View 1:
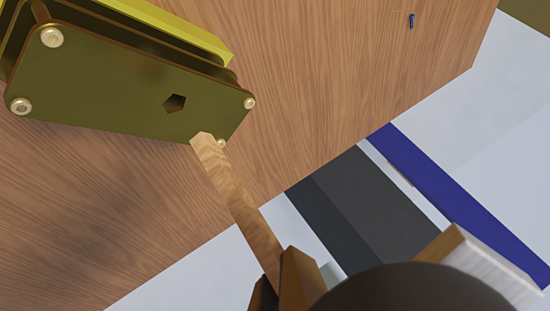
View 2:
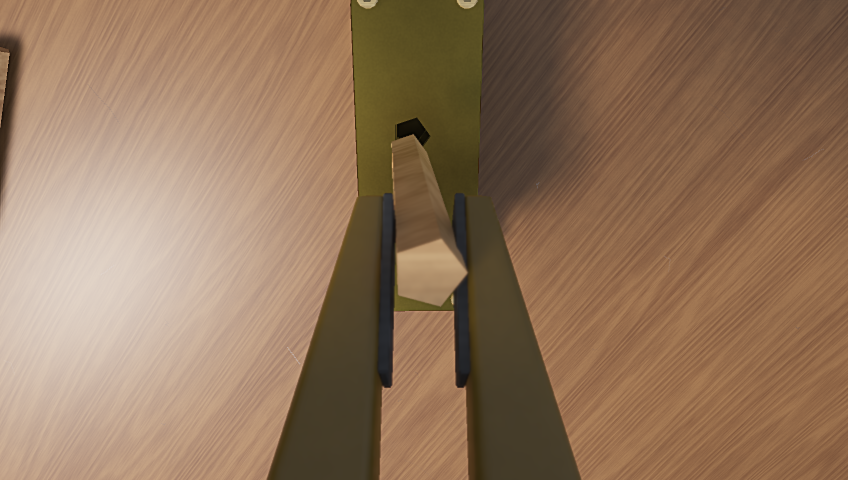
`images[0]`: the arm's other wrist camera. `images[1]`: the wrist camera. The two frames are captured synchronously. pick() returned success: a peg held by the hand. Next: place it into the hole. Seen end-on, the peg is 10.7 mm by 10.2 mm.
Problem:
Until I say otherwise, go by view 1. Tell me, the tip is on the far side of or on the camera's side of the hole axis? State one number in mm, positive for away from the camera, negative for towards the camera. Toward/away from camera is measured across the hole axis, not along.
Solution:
-0.5
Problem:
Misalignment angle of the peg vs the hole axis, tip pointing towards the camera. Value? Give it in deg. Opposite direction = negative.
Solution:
1.4
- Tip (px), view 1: x=200, y=140
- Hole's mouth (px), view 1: x=174, y=103
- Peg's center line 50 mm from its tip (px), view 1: x=254, y=230
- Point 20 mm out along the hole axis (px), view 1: x=191, y=130
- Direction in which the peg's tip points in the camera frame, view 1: [-0.51, -0.71, 0.49]
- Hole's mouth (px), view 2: x=411, y=136
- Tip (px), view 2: x=407, y=152
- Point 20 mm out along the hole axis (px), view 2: x=410, y=147
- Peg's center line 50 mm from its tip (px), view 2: x=416, y=201
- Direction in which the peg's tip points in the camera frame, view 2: [-0.06, -0.34, 0.94]
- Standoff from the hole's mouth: 27.8 mm
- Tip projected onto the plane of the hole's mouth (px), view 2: x=408, y=136
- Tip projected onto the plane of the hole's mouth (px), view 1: x=175, y=102
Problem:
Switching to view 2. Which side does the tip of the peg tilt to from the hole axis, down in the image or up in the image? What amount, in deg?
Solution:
Up, 0.1°
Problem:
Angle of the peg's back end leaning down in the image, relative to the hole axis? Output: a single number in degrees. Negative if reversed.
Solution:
0.1
